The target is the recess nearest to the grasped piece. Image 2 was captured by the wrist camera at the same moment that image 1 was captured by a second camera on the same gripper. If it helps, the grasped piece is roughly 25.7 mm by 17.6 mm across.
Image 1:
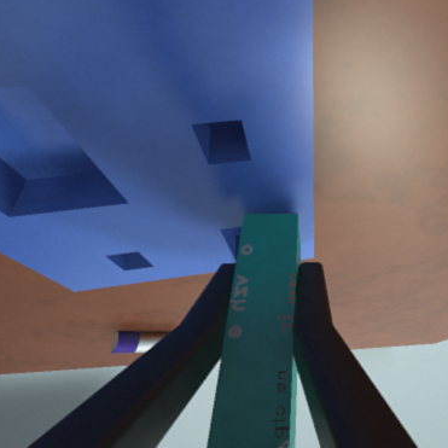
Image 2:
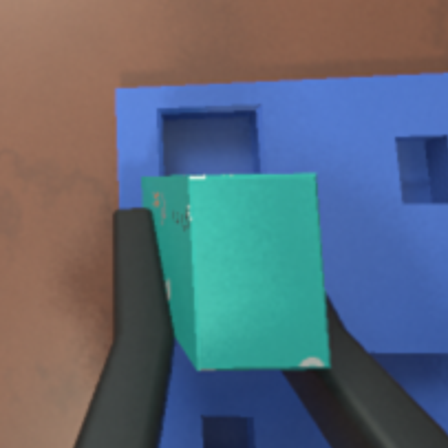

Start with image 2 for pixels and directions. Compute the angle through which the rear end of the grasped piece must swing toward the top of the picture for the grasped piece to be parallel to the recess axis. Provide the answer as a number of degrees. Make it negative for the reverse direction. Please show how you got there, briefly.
Leading end at (181, 232)
50 mm back along its center line: (241, 262)
If it were straight, that would be at (194, 245)
The difference has a component of 16.9 px toward the bottom of the picture
At about 6.89 px/mm, that's 16.9 / 6.89 = 2.5 mm
Its rear end leans asin(2.5 / 50) = 3° that way, so its leading end points toward the top of the picture
Answer: 3
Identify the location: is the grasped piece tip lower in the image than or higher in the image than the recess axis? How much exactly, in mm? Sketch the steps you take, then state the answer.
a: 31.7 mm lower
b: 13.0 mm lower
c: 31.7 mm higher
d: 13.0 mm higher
Leading end at (181, 232), recess at (212, 175)
Gap along the axis ≈ 1.9 mm
Pushed straight in, it lands at (181, 231)
Its miss has a component of 56.6 px toward the bottom of the picture
Scale that way ≈ 4.34 px/mm
Offset = 56.6 / 4.34 = 13.0 mm
Answer: b
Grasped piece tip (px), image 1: (274, 231)
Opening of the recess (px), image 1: (257, 244)
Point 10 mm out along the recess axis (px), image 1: (258, 270)
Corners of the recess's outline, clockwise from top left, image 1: (218, 231), (283, 222), (288, 255), (235, 263)
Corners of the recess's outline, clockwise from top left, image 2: (161, 113), (257, 109), (266, 241), (167, 242)
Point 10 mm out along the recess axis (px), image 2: (216, 172)
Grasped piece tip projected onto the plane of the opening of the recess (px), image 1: (274, 227)
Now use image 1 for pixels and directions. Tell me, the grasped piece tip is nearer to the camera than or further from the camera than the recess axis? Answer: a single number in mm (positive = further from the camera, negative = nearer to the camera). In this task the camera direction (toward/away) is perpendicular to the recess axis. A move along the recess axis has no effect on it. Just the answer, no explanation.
-13.6
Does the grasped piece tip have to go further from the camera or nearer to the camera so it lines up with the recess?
Further
